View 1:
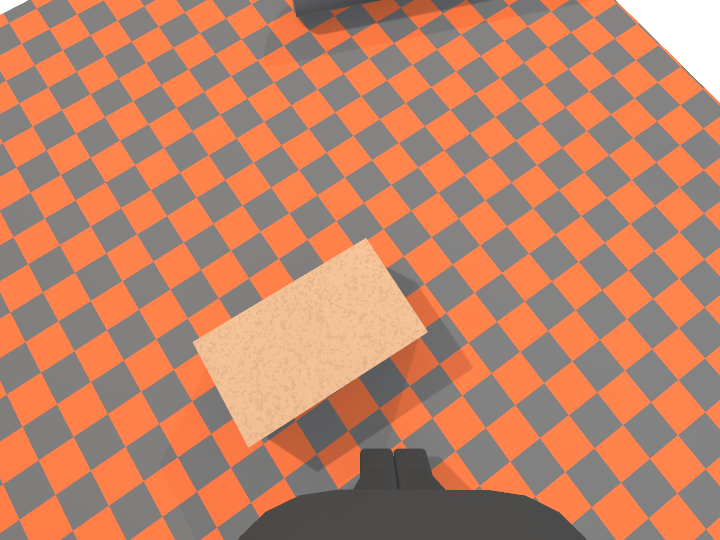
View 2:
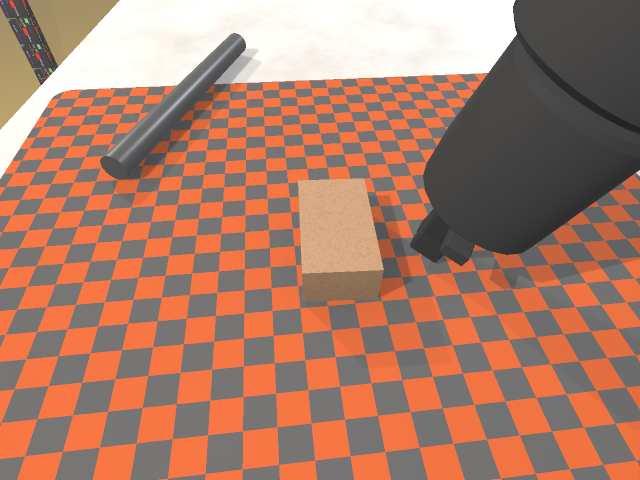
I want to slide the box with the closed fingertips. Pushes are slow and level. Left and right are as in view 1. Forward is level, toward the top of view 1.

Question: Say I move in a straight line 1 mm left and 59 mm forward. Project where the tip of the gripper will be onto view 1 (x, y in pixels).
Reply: (387, 292)

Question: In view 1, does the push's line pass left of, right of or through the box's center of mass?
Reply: Right of it

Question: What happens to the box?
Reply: It slides, and turns counterclockwise by about 40° (seen from above).
